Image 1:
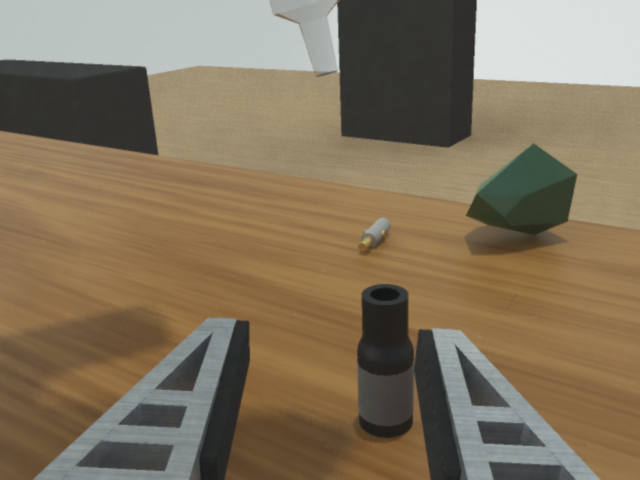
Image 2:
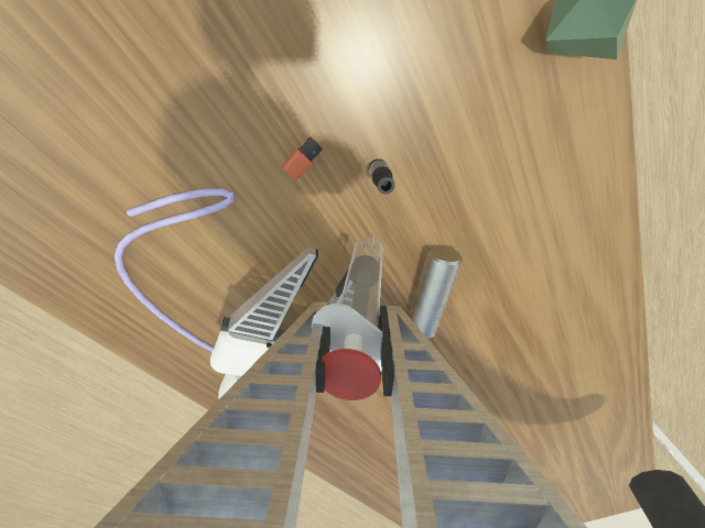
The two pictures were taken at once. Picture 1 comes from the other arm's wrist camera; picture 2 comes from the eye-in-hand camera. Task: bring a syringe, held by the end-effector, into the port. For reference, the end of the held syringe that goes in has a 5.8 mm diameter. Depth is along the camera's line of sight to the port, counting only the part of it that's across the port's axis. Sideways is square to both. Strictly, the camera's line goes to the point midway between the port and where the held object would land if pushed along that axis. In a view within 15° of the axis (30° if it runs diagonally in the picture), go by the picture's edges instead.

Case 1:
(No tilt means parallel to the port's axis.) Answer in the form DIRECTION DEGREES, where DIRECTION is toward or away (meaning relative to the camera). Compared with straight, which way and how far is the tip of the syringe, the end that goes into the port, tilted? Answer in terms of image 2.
away 11
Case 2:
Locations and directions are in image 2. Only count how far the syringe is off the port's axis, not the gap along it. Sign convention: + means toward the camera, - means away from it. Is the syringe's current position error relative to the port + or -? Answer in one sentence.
The error is -.
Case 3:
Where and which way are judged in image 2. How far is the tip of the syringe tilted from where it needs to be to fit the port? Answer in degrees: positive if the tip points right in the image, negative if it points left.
+7°
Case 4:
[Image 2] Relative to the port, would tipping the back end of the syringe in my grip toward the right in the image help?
Yes
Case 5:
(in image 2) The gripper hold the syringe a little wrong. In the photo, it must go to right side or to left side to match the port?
Right side
